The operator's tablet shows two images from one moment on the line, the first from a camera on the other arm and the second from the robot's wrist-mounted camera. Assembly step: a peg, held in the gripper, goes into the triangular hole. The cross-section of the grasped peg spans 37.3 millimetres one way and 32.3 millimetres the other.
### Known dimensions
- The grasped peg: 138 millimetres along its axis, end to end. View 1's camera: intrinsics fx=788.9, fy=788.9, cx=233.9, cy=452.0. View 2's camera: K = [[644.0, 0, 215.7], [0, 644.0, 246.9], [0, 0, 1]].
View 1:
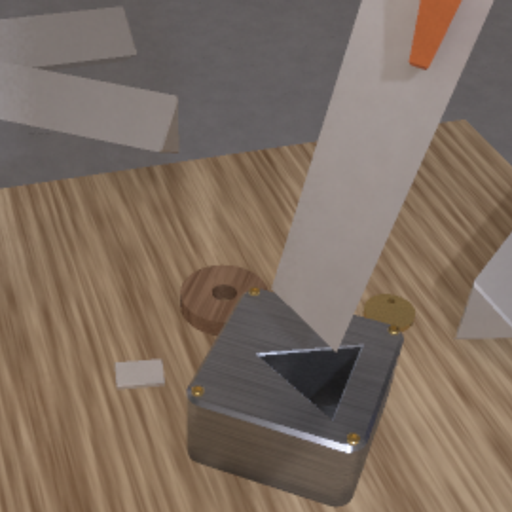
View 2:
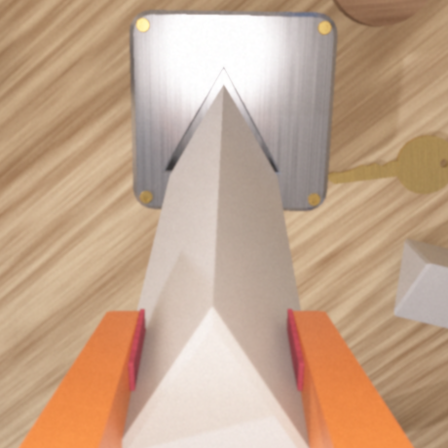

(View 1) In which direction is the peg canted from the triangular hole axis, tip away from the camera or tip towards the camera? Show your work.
Tip at [322, 312]
50 mm back along its center line: [364, 207]
If it were straight, that would be at [341, 197]
The difference has a component of 4.2 px towards the camera
At about 1.71 px/mm, that's 4.2 / 1.71 = 2.5 mm
Its tail end leans asin(2.5 / 50) = 3° that way, so its tip points away from the camera
So: away
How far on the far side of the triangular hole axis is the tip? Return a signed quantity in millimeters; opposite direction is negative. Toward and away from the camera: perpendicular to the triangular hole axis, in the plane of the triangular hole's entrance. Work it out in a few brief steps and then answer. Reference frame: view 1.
Tip at [322, 312], triangular hole at [317, 371]
Gap along the axis ≈ 31.6 mm
Pushed straight in, it lands at [312, 370]
Its miss has a component of 0.7 px away from the camera
Scale that way ≈ 1.7 px/mm
Offset = 0.7 / 1.7 = 0.4 mm
So: 0.4
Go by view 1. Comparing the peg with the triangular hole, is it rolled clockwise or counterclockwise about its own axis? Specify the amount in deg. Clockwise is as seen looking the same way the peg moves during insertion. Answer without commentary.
1 degree counterclockwise
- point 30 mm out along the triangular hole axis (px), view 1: [326, 316]
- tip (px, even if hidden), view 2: [223, 145]
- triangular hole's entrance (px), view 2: [222, 138]
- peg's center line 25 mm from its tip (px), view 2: [222, 170]
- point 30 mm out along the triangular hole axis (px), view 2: [223, 150]
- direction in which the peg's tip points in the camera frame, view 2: [0.02, -0.45, 0.89]
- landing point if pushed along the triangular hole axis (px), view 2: [222, 133]
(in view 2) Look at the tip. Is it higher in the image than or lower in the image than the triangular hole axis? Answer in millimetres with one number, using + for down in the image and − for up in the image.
-2.0
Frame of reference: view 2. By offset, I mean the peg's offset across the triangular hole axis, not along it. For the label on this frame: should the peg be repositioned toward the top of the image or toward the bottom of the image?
Bottom
